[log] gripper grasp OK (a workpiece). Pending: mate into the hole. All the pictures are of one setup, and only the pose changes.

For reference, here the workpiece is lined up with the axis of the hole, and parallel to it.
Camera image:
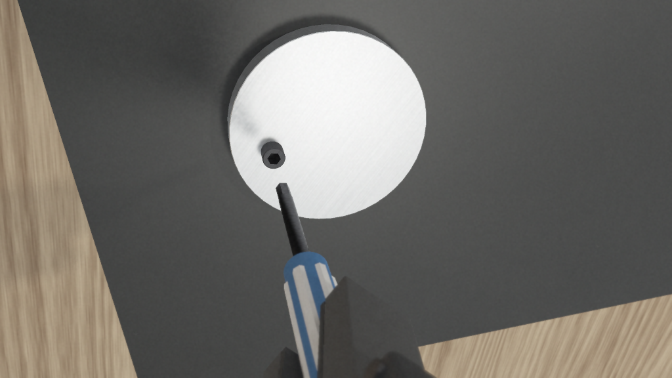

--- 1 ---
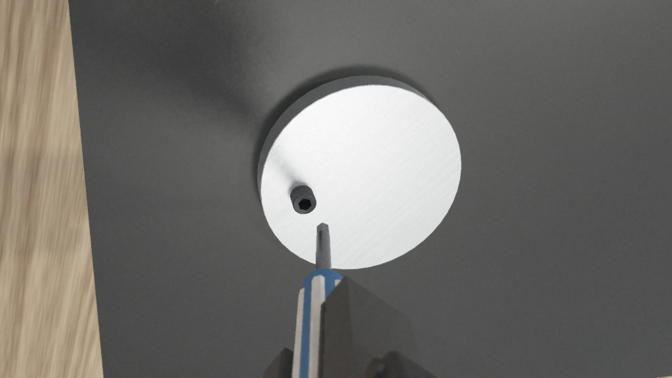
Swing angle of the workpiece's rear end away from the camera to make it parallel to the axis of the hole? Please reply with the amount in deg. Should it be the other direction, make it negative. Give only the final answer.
15
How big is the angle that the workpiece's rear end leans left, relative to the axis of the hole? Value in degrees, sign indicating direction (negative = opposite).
7
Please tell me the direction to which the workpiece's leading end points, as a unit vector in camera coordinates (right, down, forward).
[-0.03, -0.28, 0.96]
